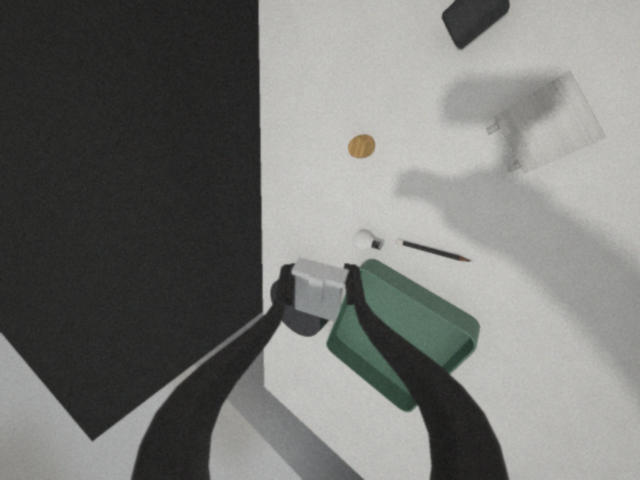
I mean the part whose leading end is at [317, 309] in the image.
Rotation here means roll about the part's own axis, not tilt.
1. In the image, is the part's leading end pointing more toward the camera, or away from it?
away
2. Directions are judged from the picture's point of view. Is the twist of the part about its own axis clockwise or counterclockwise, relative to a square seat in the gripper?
clockwise
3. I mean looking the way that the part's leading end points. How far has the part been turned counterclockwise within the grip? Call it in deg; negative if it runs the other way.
-18
